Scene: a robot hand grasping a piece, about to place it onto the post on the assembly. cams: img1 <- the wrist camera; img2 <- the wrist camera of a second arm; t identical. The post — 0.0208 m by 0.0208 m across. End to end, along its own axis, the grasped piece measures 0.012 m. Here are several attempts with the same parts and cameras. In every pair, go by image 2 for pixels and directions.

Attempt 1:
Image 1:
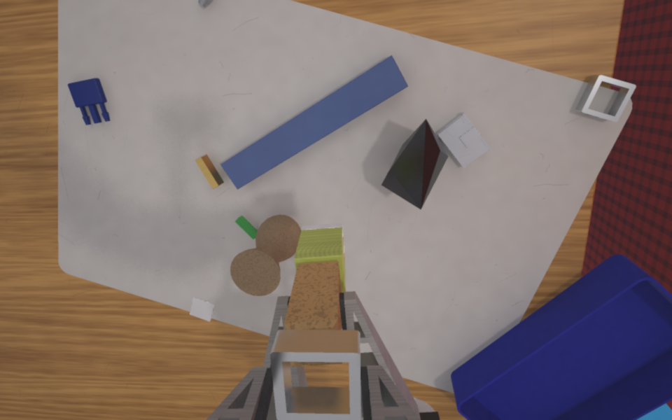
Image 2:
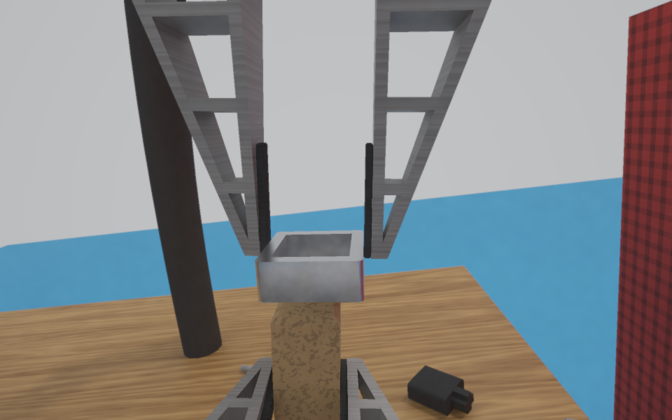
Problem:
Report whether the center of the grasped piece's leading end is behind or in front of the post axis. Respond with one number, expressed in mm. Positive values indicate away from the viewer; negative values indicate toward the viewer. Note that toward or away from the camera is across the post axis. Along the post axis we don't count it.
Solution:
-1.4

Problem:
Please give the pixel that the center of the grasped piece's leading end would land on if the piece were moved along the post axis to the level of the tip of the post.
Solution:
(316, 304)

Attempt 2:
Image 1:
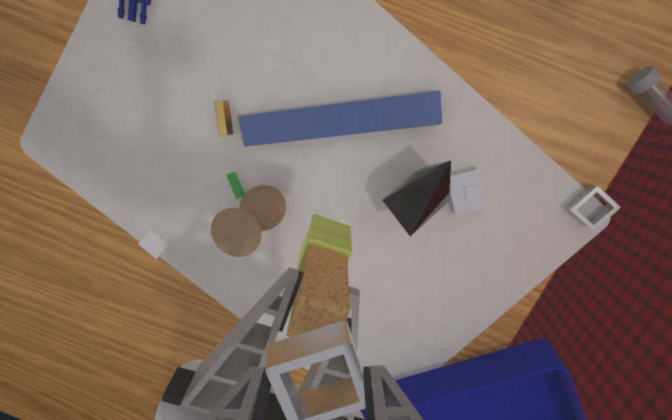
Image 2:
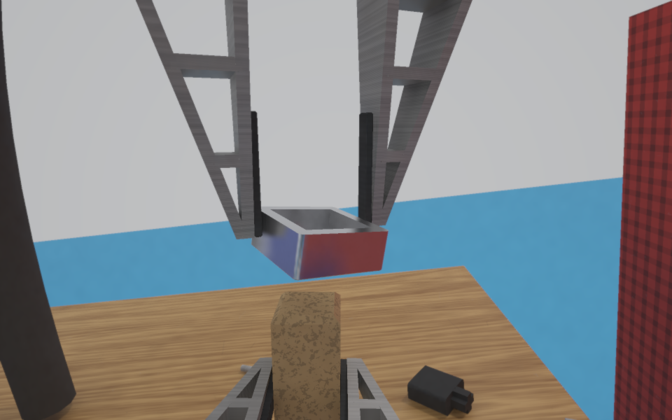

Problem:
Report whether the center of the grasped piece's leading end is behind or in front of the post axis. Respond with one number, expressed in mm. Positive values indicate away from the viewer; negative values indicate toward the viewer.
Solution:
-3.7

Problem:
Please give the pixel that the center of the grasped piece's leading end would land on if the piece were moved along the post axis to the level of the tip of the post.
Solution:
(315, 307)

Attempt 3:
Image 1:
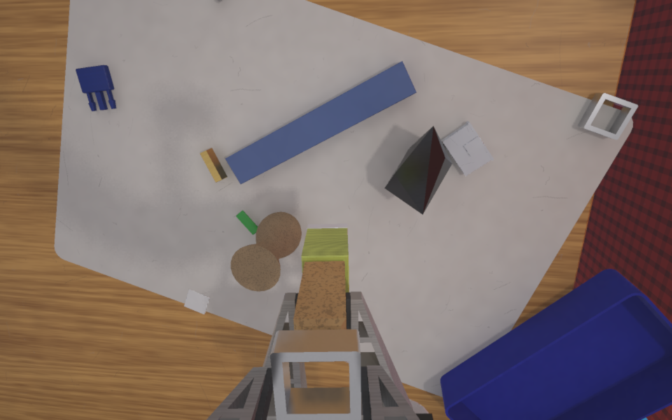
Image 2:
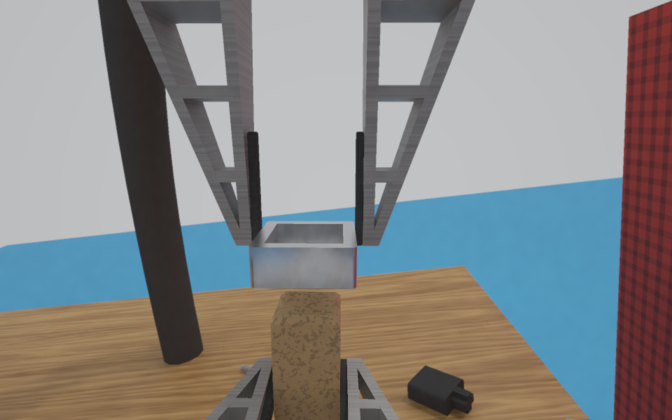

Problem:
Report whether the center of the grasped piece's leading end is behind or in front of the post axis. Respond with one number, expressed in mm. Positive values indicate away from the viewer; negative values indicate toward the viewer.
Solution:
0.0

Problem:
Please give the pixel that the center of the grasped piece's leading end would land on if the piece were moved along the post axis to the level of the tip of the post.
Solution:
(308, 302)

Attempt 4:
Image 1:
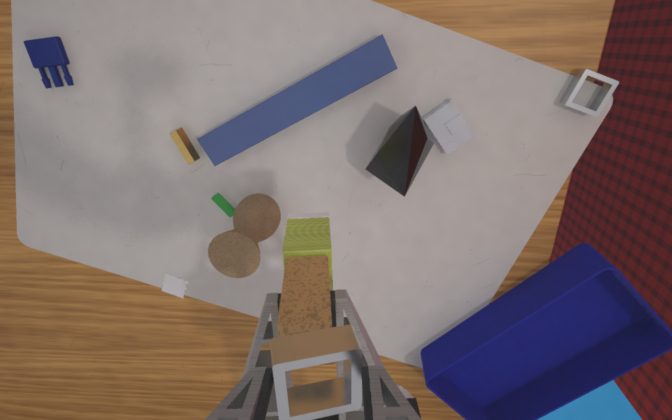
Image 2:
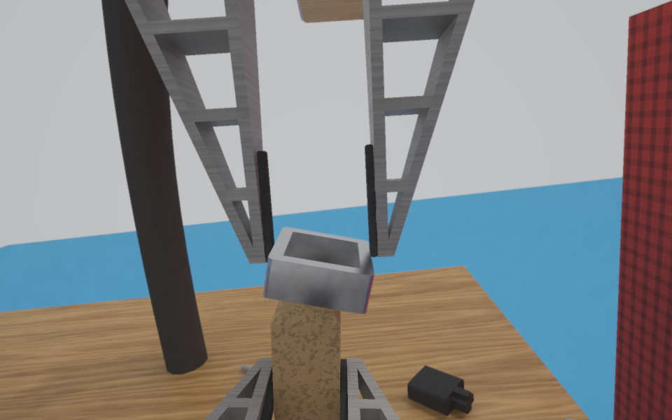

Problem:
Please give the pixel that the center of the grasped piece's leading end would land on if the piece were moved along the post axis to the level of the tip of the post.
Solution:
(317, 302)
